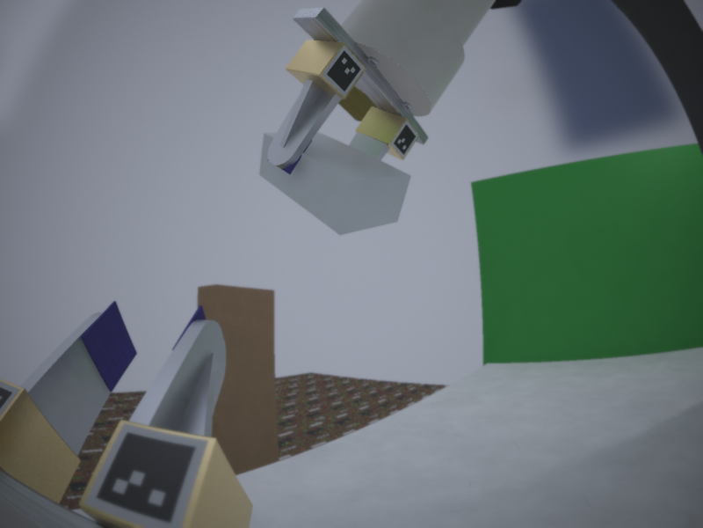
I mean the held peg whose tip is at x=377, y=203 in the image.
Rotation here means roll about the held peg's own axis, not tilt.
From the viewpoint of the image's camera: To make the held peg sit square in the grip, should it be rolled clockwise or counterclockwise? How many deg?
Clockwise, 30.0°
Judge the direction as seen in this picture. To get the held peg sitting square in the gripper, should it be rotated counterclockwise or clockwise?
Clockwise
